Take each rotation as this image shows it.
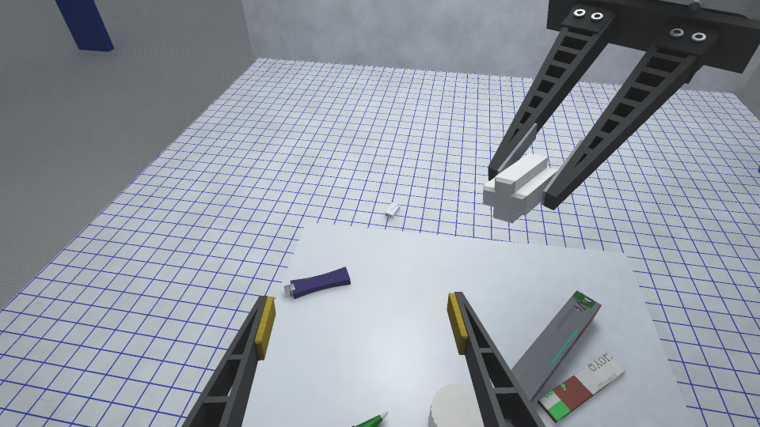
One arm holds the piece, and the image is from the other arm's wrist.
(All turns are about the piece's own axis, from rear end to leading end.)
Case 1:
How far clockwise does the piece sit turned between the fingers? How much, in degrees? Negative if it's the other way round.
-13

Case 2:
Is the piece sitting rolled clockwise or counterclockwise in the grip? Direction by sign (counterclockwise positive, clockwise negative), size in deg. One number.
13
